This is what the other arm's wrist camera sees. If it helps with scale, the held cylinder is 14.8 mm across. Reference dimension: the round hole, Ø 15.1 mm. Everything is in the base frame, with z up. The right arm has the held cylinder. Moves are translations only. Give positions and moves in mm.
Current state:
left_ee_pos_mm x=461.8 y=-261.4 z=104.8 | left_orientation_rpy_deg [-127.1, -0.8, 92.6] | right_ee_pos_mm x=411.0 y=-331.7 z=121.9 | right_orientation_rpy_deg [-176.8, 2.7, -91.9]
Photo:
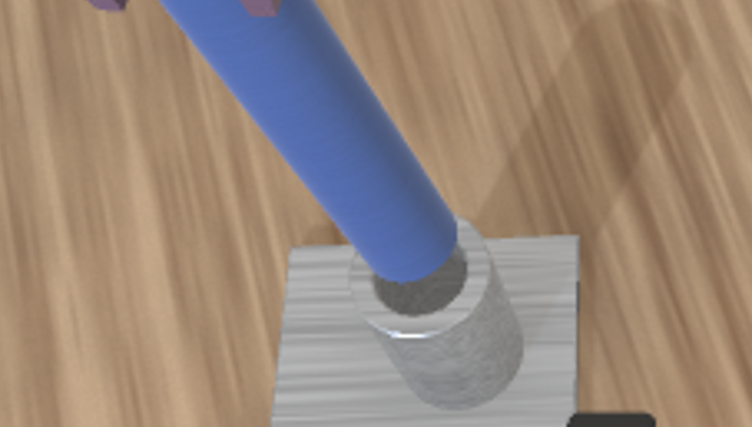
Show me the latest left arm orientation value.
[-127.1, -0.8, 92.6]
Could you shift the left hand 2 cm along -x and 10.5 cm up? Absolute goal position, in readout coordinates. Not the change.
x=441.8 y=-261.4 z=209.8
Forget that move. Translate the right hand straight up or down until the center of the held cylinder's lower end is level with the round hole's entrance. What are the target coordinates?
x=411.0 y=-331.7 z=110.5
